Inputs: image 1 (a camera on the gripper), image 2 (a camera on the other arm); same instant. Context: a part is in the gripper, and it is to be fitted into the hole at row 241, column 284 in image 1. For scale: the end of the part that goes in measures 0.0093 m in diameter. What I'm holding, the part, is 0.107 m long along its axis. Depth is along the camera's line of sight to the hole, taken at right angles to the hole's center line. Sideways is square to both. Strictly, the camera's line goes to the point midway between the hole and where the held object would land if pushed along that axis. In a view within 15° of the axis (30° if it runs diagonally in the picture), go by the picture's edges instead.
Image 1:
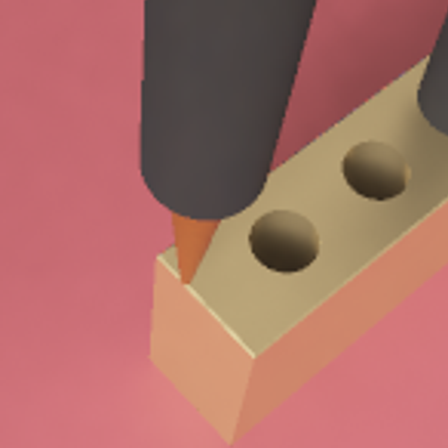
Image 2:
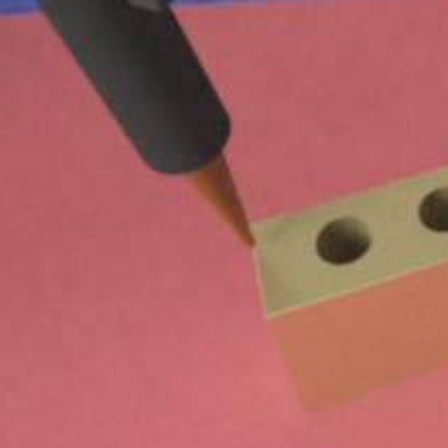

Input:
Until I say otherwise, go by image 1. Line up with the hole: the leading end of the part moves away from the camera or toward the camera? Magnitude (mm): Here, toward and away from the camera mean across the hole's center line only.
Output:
away, 10.8 mm
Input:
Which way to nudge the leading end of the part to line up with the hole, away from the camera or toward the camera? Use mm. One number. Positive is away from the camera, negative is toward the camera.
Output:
10.8
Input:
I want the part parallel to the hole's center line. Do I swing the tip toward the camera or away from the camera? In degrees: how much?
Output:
toward, 6.5°
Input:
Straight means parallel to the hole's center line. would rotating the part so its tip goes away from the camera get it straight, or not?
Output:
no
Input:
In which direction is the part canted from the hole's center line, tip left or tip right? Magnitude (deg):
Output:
left, 1.3°
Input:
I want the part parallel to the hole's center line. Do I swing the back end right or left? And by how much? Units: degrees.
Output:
left, 1.3°
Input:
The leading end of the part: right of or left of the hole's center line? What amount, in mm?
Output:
left, 13.4 mm
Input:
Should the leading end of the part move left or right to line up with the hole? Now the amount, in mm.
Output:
right, 13.4 mm
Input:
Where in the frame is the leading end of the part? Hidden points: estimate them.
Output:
(186, 278)
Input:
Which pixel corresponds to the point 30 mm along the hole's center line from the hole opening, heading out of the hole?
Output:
(314, 129)
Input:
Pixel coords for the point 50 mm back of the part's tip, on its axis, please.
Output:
(212, 114)
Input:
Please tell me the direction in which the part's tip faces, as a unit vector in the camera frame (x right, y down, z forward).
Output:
[-0.14, 0.29, 0.95]
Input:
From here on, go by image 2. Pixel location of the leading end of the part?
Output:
(250, 243)
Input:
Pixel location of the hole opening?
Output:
(344, 240)
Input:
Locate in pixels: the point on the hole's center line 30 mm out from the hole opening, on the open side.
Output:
(316, 145)
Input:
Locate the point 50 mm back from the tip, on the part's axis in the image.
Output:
(163, 99)
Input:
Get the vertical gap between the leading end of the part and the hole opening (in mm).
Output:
2.2 mm
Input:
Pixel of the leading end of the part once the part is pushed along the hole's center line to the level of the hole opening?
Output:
(253, 250)
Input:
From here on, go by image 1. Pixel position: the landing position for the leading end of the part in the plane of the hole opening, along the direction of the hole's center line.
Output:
(185, 285)
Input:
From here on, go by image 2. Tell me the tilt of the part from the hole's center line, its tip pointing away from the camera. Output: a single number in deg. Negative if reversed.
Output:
4.6
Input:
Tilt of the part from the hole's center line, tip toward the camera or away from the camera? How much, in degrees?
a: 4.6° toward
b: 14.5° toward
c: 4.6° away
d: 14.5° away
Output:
c
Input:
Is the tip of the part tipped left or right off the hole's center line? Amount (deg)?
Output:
right, 4.8°
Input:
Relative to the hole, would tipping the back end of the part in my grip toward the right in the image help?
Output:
Yes
